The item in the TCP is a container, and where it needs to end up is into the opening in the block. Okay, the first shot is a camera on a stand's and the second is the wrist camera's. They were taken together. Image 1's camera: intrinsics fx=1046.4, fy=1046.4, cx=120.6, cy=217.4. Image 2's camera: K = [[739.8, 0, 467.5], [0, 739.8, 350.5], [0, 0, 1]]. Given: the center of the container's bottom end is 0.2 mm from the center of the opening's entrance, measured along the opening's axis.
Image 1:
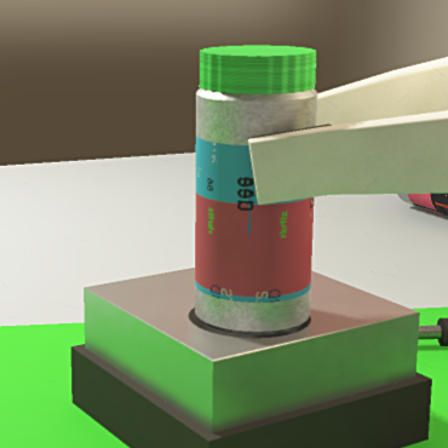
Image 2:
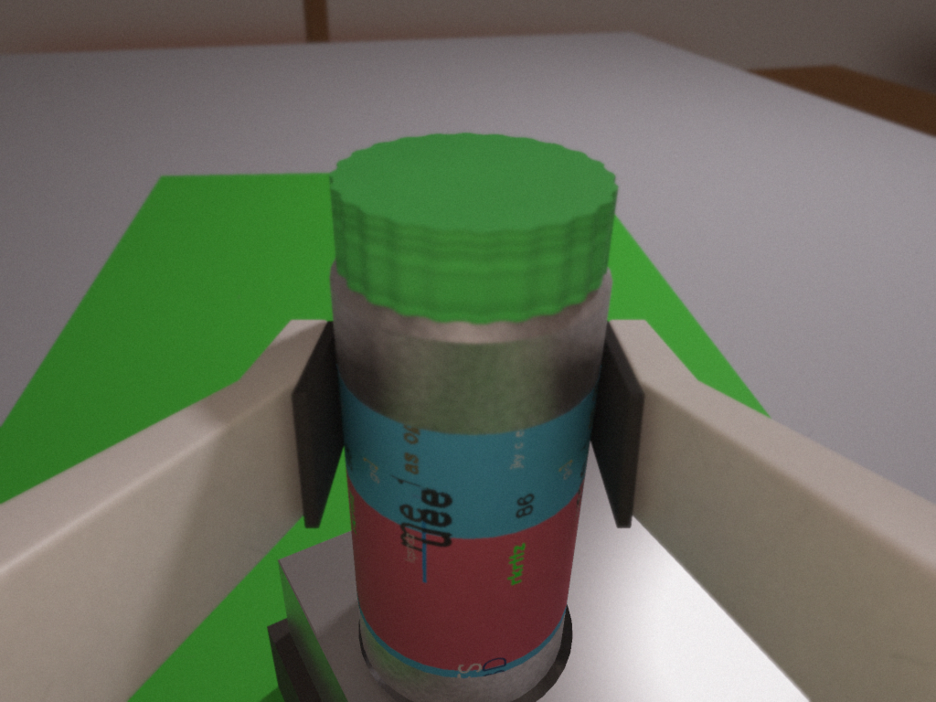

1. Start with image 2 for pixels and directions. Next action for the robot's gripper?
It's lined up and straight, so guide it straight in.
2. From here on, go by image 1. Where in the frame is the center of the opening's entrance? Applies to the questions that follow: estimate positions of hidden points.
(249, 316)
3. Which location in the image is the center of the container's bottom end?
(251, 316)
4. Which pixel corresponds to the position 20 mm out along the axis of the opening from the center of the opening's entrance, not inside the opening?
(250, 262)
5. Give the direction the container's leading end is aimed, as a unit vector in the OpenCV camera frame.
[0.01, 0.97, 0.25]
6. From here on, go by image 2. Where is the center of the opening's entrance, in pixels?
(465, 621)
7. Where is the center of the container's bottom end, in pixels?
(461, 623)
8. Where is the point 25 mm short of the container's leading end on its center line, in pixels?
(464, 535)
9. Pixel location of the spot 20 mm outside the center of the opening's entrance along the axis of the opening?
(468, 552)
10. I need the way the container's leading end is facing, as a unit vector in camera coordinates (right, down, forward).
[-0.02, 0.84, 0.54]
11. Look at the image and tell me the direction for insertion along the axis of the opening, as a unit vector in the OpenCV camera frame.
[-0.03, 0.84, 0.54]
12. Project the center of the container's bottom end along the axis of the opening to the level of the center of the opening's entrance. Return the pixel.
(461, 624)
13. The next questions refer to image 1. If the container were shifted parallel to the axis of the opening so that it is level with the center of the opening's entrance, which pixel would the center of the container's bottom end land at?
(251, 317)
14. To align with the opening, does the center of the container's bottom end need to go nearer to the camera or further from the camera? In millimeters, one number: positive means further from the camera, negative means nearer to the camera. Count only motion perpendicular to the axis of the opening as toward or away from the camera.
0.8
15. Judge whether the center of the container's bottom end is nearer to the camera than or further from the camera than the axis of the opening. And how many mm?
Nearer, 0.8 mm
